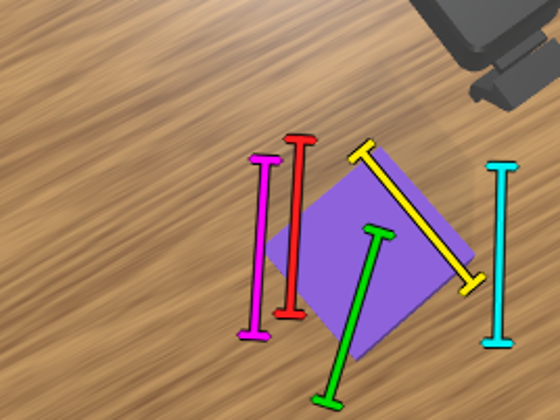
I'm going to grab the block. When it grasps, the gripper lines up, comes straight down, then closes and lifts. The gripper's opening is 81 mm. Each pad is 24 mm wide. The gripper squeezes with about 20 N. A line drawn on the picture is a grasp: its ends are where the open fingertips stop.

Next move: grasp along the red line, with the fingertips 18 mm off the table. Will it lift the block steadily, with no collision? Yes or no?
No
